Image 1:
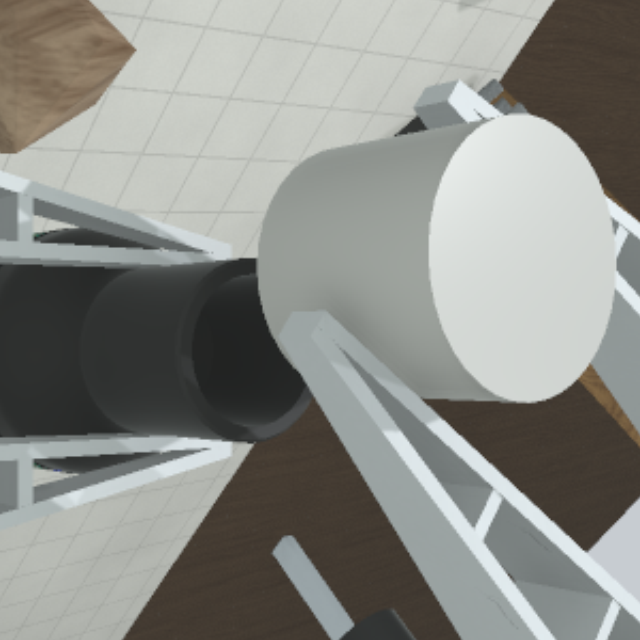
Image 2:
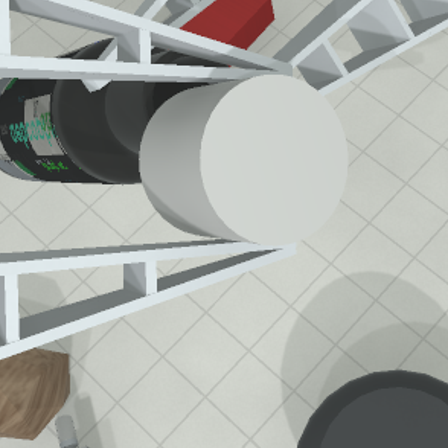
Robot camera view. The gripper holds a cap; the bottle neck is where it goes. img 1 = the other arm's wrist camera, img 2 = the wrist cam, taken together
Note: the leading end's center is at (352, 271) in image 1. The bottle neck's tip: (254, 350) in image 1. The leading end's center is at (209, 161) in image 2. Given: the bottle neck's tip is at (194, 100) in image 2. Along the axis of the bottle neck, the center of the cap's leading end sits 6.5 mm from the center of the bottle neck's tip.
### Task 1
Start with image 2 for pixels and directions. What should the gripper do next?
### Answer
Shift the cap 9.8 mm up in the image and 1.6 mm away from the camera. Then guide it straight on.

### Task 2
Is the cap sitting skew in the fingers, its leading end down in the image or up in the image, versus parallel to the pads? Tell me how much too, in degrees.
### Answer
0°
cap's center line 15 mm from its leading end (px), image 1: (472, 262)
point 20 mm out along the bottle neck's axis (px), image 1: (404, 350)
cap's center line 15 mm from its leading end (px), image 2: (256, 160)
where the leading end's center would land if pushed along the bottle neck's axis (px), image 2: (191, 161)
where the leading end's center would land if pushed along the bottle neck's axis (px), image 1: (308, 274)
